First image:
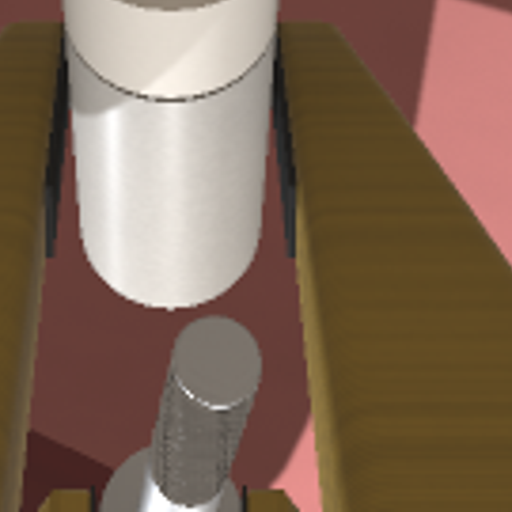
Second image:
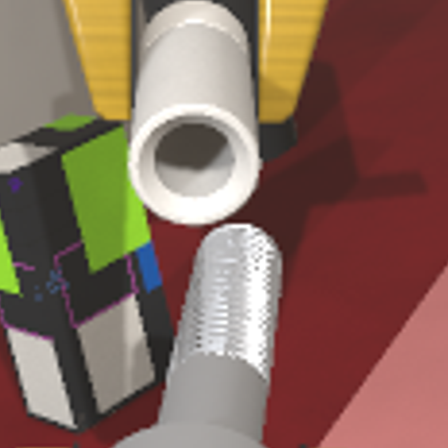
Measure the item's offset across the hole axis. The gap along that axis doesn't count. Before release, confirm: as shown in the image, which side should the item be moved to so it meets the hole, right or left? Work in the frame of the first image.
Left
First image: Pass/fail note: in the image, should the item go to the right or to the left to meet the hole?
To the left
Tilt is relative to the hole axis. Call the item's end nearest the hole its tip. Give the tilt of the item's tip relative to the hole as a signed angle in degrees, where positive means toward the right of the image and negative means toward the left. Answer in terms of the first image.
+6°
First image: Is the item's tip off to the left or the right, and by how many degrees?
The right, 6°
